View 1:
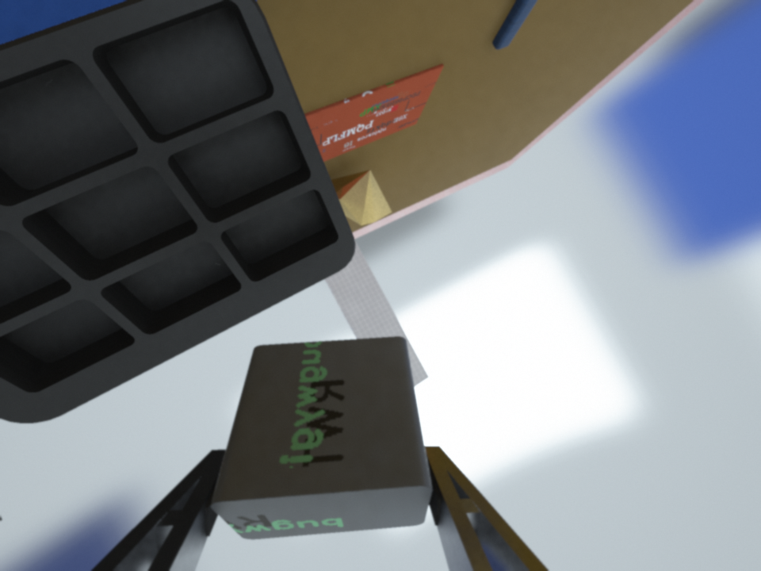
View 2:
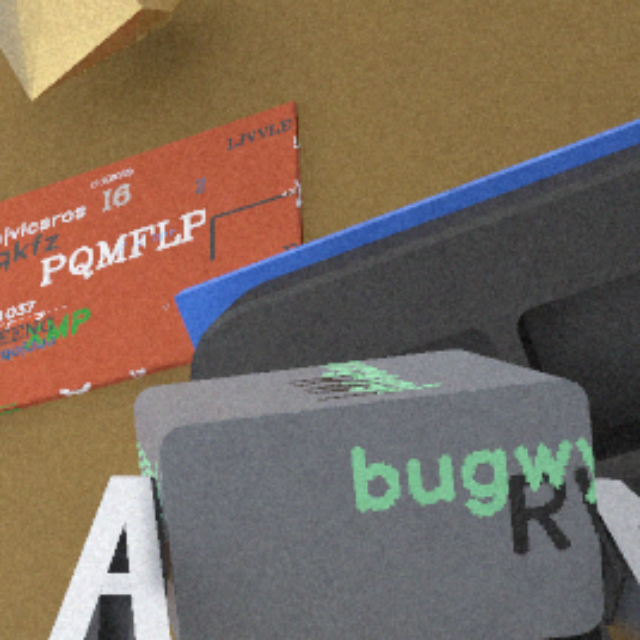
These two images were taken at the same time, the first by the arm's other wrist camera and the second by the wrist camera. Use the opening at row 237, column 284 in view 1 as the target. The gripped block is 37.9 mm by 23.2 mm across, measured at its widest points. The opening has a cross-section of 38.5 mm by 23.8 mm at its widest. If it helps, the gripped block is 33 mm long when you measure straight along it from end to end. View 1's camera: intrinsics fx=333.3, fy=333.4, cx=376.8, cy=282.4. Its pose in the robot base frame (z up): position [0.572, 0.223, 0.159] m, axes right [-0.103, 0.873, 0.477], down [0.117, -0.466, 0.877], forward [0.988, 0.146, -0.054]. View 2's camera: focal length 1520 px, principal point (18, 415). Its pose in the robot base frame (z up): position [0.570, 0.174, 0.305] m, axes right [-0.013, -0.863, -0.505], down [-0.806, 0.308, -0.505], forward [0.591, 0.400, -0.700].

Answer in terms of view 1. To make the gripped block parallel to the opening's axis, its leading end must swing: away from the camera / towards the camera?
away
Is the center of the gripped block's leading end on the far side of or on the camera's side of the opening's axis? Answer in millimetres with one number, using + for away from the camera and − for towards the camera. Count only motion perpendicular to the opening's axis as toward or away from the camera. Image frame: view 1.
12.9
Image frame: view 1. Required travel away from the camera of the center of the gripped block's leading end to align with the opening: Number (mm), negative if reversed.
-12.9
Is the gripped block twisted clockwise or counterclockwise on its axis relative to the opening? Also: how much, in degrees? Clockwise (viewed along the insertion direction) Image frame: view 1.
clockwise, 15.3 deg
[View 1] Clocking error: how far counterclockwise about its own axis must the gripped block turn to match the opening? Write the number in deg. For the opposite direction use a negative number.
15.3
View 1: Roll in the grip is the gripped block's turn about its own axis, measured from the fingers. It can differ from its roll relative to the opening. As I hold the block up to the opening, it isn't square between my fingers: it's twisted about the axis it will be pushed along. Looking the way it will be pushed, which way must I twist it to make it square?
Clockwise
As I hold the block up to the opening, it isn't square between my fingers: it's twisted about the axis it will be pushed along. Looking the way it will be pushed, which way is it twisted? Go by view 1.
Counterclockwise
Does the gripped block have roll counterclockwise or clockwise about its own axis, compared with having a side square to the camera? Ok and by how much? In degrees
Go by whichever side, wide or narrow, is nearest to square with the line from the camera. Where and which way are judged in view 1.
counterclockwise, 7.1 deg
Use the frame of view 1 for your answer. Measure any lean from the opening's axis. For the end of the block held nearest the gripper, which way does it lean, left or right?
left
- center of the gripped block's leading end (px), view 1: (334, 368)
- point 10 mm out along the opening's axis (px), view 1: (289, 248)
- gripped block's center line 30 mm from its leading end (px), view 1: (329, 497)
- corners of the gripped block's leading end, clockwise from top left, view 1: (250, 345), (407, 335), (404, 388), (272, 397)
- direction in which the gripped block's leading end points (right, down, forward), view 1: [-0.07, -0.64, 0.76]
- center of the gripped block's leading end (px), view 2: (313, 471)
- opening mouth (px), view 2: (384, 441)
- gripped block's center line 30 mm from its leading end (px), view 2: (375, 524)
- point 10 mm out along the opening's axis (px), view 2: (376, 460)
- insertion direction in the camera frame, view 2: [0.33, -0.26, 0.91]
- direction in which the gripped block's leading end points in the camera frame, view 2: [0.01, -0.12, 0.99]
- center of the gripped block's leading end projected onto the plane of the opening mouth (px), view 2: (375, 355)
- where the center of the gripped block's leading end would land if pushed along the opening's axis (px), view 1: (291, 266)
